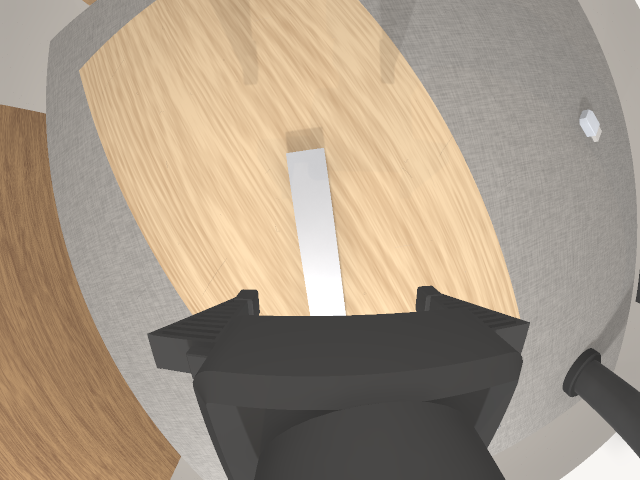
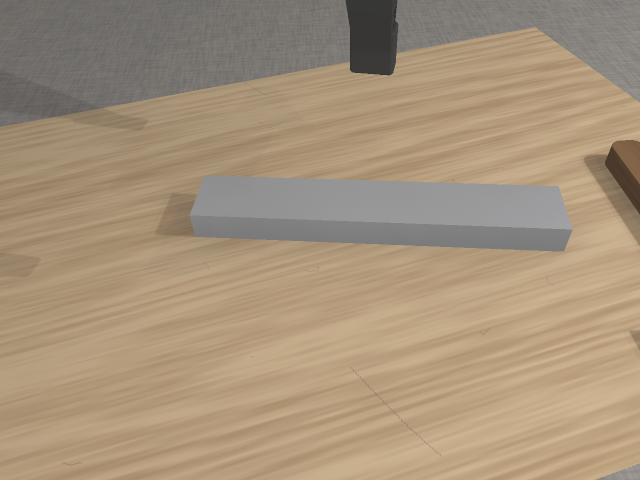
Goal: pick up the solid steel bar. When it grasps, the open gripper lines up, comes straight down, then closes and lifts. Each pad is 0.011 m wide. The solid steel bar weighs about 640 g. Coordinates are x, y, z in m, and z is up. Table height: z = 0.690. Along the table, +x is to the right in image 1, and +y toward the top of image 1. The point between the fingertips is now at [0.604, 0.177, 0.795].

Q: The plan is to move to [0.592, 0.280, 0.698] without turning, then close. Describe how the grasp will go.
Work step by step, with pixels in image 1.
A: Open fingertips: [267, 138] and [366, 137]
Their height above the table: 0.008 m
Way in: clear.
Between the pads: nothing. They close 0.005 m to the side of it.
Answer: The fingers miss it, and close on air.
